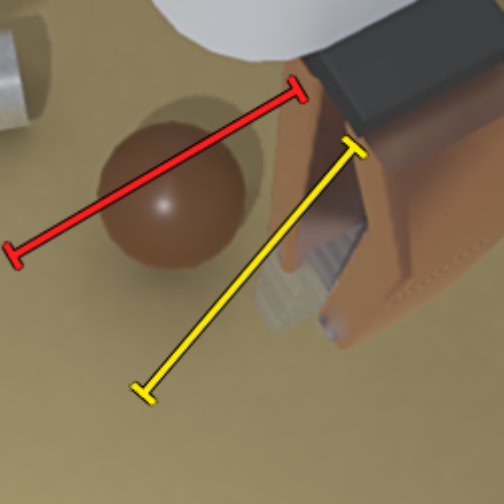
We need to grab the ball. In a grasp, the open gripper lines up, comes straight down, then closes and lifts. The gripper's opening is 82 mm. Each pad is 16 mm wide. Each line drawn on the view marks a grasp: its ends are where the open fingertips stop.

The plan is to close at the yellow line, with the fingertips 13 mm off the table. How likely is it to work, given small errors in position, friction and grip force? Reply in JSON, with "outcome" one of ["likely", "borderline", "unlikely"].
{"outcome": "unlikely"}
